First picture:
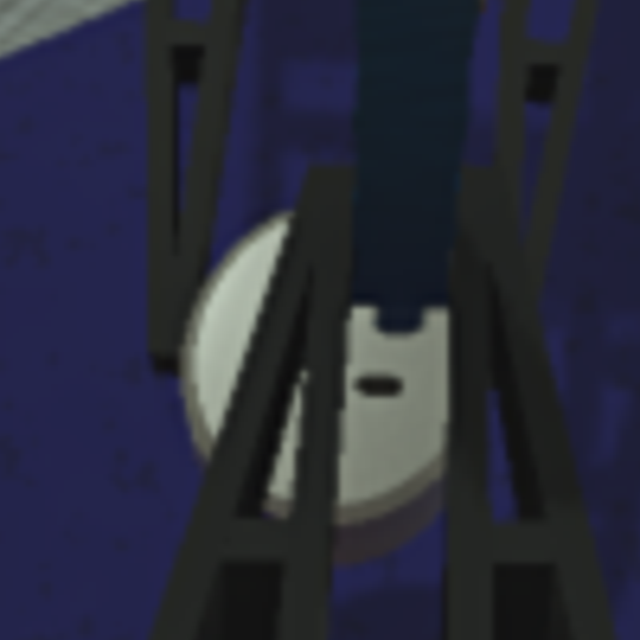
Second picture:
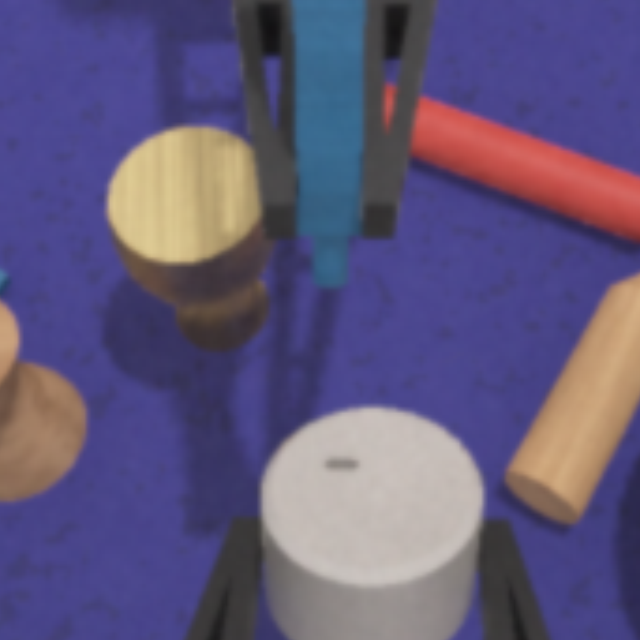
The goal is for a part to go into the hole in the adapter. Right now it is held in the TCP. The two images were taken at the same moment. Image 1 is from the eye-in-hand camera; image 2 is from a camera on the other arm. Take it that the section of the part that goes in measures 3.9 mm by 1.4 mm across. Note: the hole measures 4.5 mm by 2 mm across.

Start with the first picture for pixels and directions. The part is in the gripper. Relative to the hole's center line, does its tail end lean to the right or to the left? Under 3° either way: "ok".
ok

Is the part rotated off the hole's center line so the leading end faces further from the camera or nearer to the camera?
Nearer

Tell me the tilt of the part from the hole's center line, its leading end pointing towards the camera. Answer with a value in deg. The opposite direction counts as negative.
3

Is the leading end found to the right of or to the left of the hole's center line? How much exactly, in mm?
1 mm right

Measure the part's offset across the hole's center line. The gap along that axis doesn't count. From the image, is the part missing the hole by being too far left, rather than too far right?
No

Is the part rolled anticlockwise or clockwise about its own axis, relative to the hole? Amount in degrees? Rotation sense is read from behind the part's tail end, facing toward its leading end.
Can't tell exactly from this view: probably between 20° clockwise and 11° anticlockwise. A closer look or another angle would help.

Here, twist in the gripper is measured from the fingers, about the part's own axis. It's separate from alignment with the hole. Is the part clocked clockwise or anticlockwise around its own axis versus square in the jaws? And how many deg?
Unclear from this view: probably between 26° clockwise and 5° anticlockwise. A closer look or another angle would help.
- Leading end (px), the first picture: [398, 326]
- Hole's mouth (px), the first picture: [378, 385]
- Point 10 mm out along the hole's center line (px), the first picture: [380, 348]
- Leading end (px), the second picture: [330, 282]
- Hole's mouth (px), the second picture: [341, 464]
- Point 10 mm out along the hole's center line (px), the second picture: [341, 403]
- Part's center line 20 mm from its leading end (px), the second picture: [329, 138]
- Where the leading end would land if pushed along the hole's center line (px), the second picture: [330, 445]
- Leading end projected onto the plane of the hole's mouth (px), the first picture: [393, 424]

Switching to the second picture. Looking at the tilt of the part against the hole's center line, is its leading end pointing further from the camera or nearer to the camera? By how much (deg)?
3° further

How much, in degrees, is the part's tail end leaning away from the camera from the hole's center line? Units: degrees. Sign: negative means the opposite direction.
-3
